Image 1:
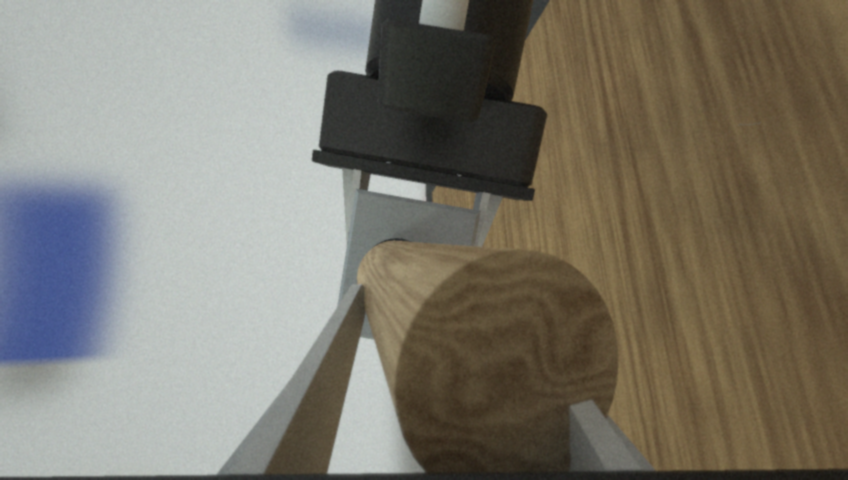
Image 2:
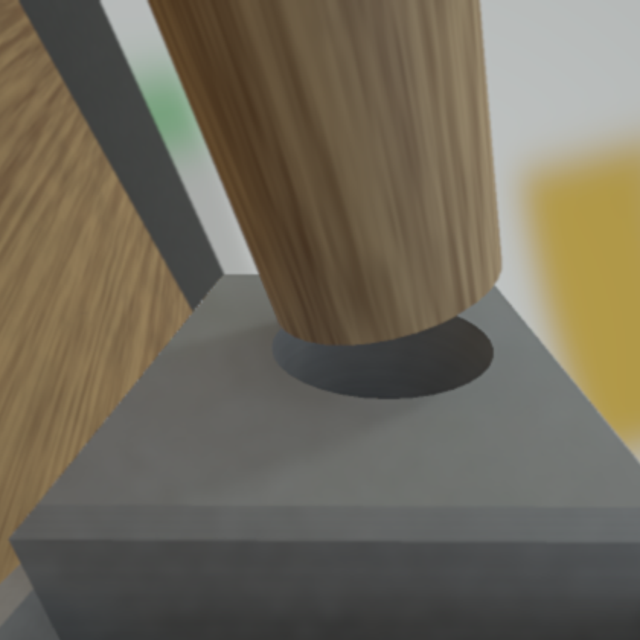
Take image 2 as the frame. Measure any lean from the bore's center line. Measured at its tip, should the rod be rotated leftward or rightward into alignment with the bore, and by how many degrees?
Leftward, 14°
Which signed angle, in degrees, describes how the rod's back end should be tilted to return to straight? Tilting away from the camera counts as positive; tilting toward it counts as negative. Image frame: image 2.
+7°
